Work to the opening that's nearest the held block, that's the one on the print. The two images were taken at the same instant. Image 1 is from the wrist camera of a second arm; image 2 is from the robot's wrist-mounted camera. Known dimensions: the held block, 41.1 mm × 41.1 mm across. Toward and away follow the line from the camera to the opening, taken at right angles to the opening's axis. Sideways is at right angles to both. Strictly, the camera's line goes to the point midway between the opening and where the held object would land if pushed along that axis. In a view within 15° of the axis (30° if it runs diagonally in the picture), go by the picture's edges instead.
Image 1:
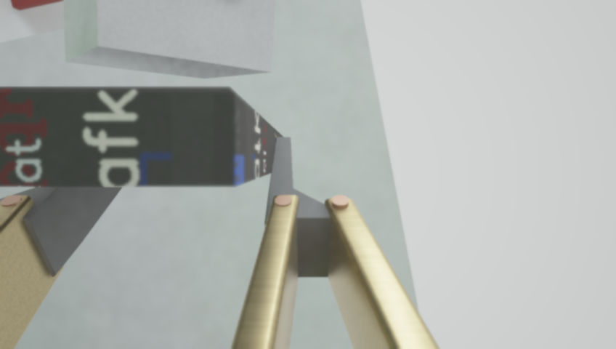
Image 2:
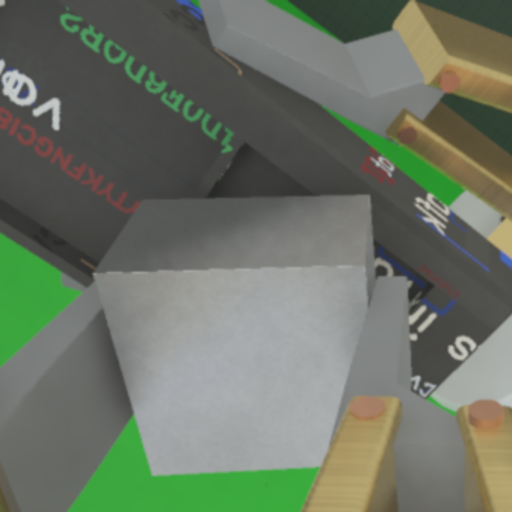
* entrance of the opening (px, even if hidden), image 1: (137, 115)
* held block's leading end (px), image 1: (166, 67)
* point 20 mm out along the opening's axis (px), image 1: (135, 39)
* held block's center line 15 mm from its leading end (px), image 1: (166, 9)
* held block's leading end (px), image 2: (272, 294)
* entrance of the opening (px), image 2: (281, 294)
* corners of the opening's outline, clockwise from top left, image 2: (244, 141), (435, 285), (311, 418), (131, 303)
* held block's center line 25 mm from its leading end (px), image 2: (254, 364)
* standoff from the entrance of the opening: 13.3 mm
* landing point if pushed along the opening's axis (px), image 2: (288, 265)
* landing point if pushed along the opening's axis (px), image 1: (166, 116)
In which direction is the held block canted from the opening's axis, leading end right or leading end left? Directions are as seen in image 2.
left
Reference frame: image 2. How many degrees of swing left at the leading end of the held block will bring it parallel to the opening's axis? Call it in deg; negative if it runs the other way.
-6
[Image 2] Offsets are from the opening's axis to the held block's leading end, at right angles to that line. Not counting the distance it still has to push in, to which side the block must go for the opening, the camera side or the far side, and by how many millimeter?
To the far side, 7.3 mm.
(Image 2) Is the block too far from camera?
No
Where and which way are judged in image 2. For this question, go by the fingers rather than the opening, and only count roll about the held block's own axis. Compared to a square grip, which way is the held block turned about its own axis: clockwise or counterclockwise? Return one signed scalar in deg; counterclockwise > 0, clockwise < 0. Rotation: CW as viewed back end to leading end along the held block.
0
